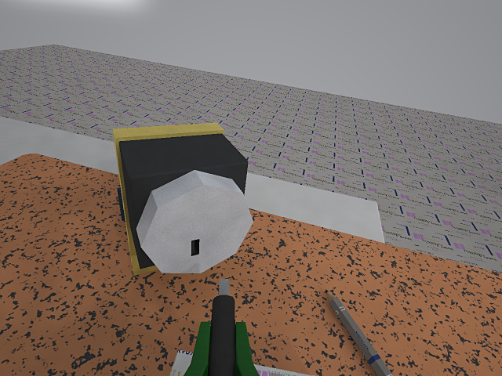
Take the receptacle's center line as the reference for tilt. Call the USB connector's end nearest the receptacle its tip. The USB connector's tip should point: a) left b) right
a

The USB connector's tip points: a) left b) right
b

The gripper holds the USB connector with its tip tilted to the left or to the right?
The tip is tilted to the right.

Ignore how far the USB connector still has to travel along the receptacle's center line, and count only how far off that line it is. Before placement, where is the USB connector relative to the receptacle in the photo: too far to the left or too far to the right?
It's too far to the right.

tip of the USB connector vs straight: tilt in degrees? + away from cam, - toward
+12°

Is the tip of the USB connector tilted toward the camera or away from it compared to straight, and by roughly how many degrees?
Away from the camera, 12°

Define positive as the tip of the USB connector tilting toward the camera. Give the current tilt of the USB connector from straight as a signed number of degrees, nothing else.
-12

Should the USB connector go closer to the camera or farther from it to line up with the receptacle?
Farther

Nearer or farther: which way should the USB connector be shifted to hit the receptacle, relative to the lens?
Farther
